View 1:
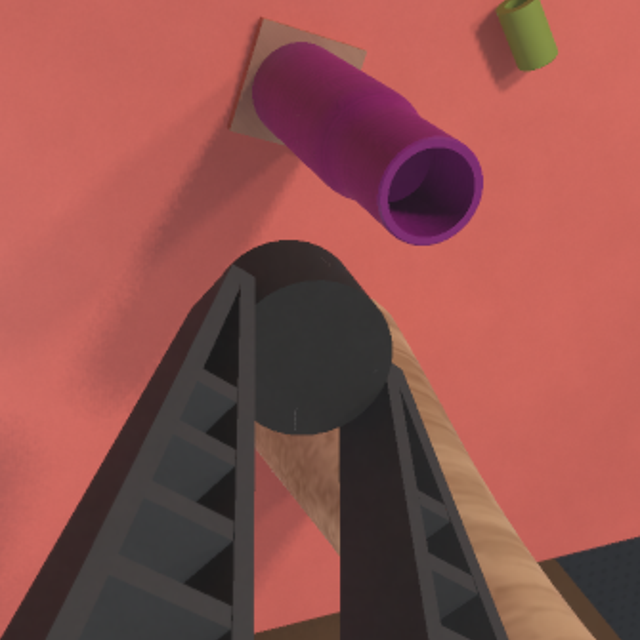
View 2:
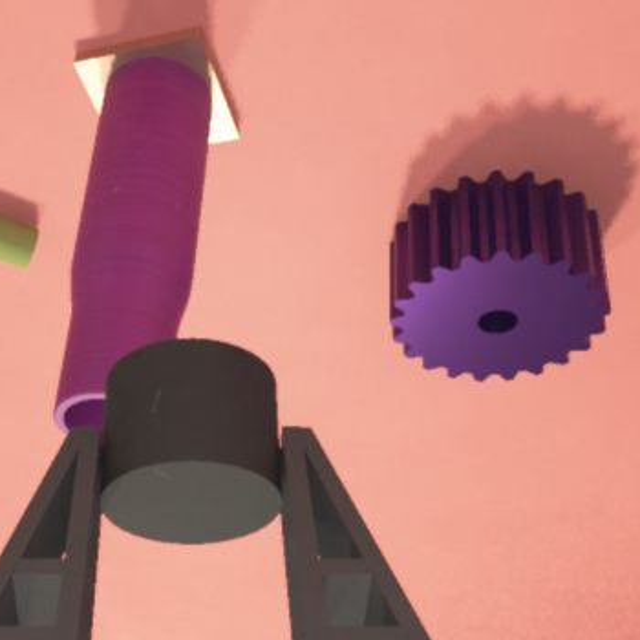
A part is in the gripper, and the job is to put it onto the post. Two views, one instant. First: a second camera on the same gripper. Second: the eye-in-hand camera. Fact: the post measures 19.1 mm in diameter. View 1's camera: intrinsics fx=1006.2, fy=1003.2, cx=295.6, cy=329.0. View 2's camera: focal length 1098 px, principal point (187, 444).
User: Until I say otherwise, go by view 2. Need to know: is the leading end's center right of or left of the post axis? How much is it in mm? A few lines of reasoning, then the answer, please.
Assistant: Leading end at (190, 386), post at (109, 424)
Gap along the axis ≈ 9.9 mm
Pushed straight on, it lands at (197, 329)
Its miss has a component of 74.1 px right
Scale that way ≈ 6.43 px/mm
Offset = 74.1 / 6.43 = 11.5 mm
Answer: Right, 11.5 mm
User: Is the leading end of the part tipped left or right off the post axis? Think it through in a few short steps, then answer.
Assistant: Leading end at (190, 386)
10 mm back along its center line: (191, 448)
If it were straight, that would be at (184, 448)
The difference has a component of 6.9 px right
At about 7.39 px/mm, that's 6.9 / 7.39 = 0.9 mm
Its back end leans asin(0.9 / 10) = 5° that way, so its leading end points left
Answer: Left
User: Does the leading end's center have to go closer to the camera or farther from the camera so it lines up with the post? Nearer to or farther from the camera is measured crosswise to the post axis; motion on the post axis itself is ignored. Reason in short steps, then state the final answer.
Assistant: View 2: leading end at (190, 386), post at (109, 424)
View 1: leading end at (283, 311), post at (431, 193)
Let g be the gap along the axis, d the offset away from view 2's camera, and s the offset to the right in view 2
s ≈ 11.5 mm
In view 2 it looks -6.9 mm out along the axis: 0.86 g + 0.51 d - 0.02 s = -6.9
In view 1 it looks 28.5 mm across the axis (down is positive): -1.0 d - 0.08 s = 28.5
Solving: g = 9.7 mm, d = -29.4 mm
Answer: Farther
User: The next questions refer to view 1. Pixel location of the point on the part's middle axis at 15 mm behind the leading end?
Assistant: (305, 349)
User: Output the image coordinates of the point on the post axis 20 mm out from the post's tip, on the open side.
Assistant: (485, 234)
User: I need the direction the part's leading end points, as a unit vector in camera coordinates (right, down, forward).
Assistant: [-0.22, -0.38, 0.90]
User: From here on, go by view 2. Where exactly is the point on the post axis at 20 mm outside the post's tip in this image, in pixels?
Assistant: (93, 531)
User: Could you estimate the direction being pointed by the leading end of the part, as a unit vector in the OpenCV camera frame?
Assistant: [0.00, -0.86, 0.51]
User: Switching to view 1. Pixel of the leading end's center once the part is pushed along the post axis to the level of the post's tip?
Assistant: (267, 287)
